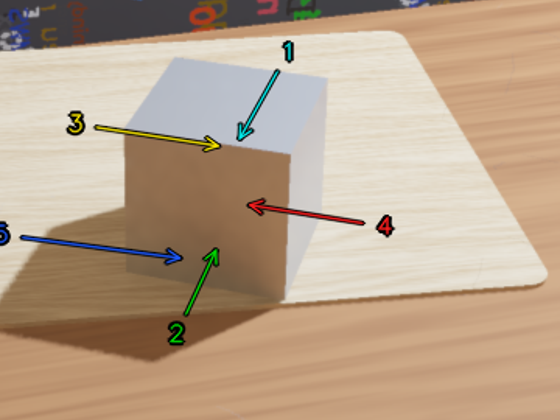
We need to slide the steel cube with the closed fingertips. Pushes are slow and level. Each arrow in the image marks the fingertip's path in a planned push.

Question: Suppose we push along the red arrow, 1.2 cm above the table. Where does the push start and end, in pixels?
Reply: From (362, 223) to (249, 205)

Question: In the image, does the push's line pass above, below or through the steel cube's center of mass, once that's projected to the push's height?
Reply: Above it

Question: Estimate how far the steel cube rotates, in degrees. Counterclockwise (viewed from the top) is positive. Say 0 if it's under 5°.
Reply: 24
